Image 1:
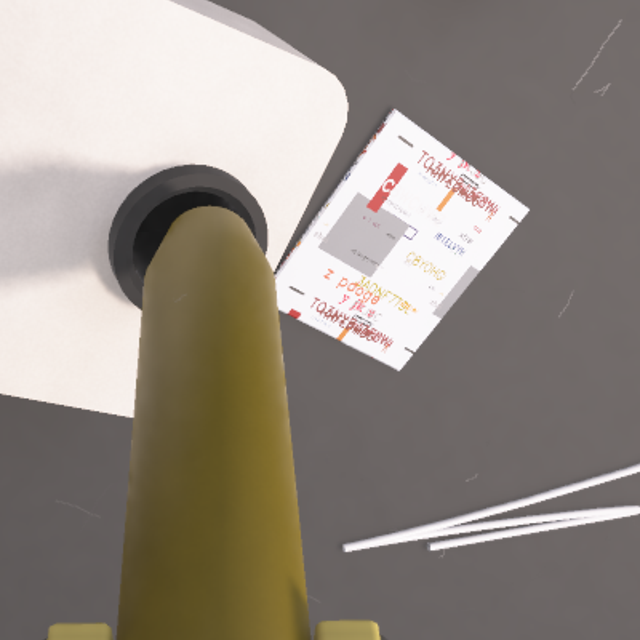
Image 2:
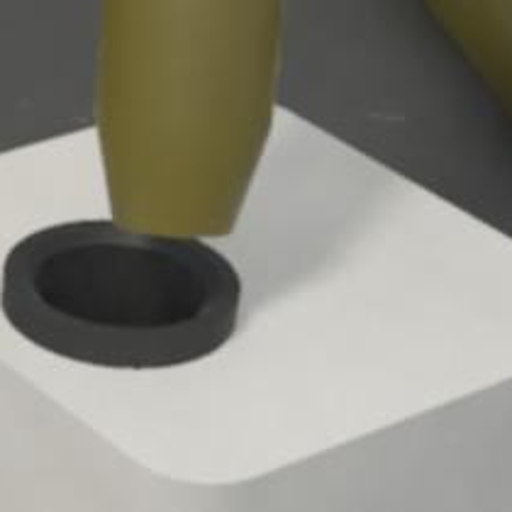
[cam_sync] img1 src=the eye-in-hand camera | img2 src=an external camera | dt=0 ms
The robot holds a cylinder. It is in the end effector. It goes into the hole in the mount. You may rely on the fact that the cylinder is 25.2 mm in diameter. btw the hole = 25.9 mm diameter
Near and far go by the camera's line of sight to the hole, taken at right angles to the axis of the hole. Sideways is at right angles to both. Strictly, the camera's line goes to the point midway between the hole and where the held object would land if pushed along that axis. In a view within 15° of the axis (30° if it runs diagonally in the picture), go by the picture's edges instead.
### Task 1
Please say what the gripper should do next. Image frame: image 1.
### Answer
Tilt the cylinder's back end 19° right, pivoting on its tip. Move the cylinder 3.9 mm left and 5.7 mm farther from the camera. Then slide it straight in.

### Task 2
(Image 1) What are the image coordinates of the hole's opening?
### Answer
x=192, y=251

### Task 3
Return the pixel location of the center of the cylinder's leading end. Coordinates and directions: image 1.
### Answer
x=209, y=242

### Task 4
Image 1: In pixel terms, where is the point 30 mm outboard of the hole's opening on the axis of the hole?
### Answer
x=237, y=319

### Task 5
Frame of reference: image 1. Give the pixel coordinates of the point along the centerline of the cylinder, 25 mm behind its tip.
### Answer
x=210, y=321

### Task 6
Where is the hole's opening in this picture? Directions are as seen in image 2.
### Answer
x=121, y=276

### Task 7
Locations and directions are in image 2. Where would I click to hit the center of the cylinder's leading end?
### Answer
x=172, y=227

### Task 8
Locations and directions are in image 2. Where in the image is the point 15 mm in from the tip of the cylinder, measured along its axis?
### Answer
x=182, y=121

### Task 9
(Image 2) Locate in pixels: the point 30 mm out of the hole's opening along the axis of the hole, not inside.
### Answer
x=145, y=88

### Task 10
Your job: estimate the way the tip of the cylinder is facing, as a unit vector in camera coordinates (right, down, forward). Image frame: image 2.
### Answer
[-0.06, 0.95, 0.30]

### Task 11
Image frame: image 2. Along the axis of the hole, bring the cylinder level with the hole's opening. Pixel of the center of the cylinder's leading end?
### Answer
x=163, y=291

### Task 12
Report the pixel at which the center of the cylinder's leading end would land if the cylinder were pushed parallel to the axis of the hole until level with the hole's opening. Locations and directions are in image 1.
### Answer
x=194, y=221
